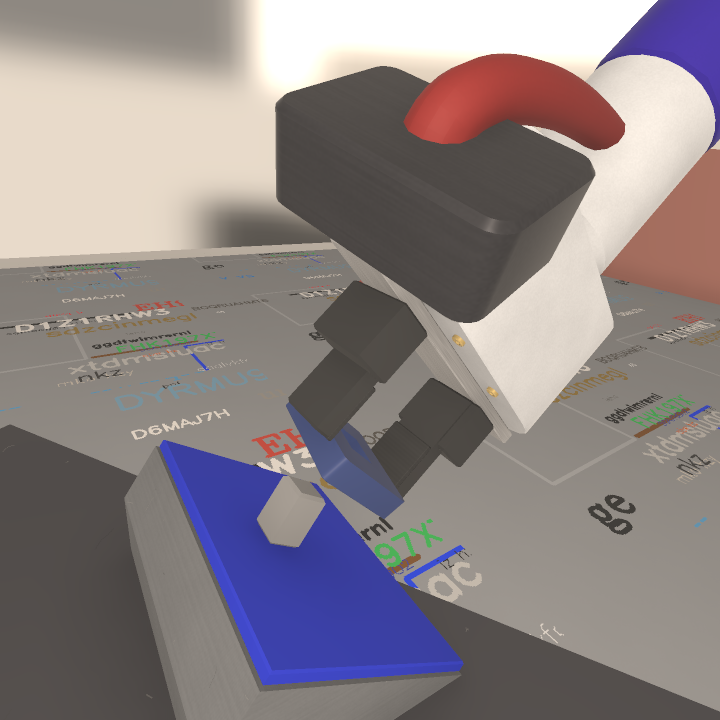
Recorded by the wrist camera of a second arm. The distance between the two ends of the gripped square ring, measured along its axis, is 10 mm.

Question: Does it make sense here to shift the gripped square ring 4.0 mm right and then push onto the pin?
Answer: Not yet. That move goes the wrong way. Tilt the gripped square ring's back end 16 deg left, pivoting on its leading end. Move the gripped square ring 4.0 mm left. Then slide it straight on.
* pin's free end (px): (306, 487)
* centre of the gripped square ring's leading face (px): (334, 461)
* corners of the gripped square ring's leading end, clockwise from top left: (284, 403), (342, 448), (385, 520), (322, 479)
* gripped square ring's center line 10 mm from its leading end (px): (353, 444)
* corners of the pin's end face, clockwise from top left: (288, 475), (309, 481), (323, 498), (301, 492)
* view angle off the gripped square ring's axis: 77 deg
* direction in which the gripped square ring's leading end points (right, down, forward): [-0.75, 0.66, 0.06]
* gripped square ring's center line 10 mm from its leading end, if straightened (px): (347, 439)
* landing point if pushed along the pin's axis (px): (314, 493)
